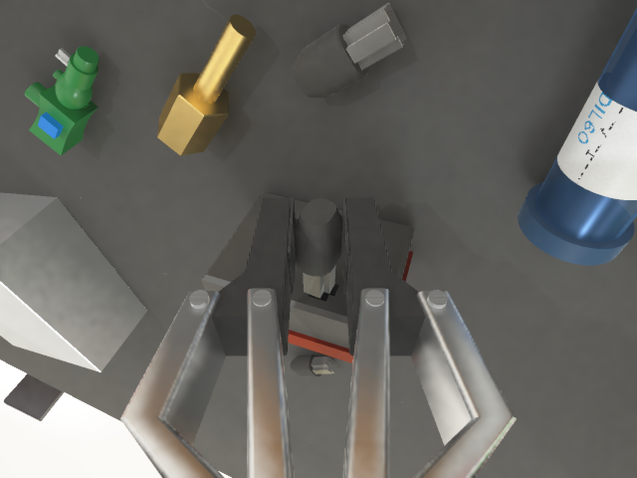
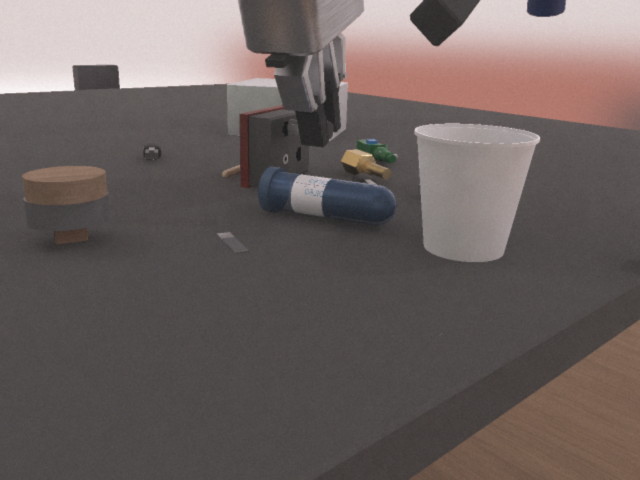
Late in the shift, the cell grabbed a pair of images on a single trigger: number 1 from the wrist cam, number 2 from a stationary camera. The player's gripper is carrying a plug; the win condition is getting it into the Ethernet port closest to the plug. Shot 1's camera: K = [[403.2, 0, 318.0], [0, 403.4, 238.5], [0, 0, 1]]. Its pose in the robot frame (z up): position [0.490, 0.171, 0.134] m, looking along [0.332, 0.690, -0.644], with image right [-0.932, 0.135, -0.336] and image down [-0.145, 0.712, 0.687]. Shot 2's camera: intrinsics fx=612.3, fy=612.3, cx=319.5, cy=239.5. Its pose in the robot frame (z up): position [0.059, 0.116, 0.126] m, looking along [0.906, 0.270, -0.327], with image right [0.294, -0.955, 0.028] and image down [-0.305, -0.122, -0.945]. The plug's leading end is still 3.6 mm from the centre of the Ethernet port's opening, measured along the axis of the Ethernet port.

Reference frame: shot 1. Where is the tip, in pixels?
[318, 284]
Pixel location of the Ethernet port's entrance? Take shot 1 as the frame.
[322, 286]
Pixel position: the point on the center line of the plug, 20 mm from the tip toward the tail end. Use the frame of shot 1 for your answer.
[318, 248]
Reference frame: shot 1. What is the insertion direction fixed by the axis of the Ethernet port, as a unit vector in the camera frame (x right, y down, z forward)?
[0.01, 0.69, 0.73]
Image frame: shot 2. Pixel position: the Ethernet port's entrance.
[286, 128]
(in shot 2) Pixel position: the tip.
[290, 126]
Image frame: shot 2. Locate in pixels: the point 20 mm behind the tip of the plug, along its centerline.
[312, 129]
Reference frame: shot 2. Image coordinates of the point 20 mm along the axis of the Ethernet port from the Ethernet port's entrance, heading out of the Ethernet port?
[307, 131]
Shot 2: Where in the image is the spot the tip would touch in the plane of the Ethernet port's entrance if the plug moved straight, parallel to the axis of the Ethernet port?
[286, 126]
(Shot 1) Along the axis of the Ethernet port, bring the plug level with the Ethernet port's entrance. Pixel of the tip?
[318, 289]
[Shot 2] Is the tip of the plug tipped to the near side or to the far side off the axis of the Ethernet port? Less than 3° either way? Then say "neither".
neither
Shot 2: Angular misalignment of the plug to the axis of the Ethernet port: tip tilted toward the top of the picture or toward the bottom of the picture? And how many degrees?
0°
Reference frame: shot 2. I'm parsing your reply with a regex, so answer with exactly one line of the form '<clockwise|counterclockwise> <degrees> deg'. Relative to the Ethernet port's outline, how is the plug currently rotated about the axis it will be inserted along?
clockwise 6 deg
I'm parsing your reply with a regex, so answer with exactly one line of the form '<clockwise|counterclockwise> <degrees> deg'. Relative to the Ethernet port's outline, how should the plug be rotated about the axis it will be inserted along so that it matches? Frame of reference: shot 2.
counterclockwise 6 deg
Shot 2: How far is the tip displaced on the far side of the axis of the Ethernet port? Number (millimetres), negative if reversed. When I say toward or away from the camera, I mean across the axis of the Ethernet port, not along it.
0.5
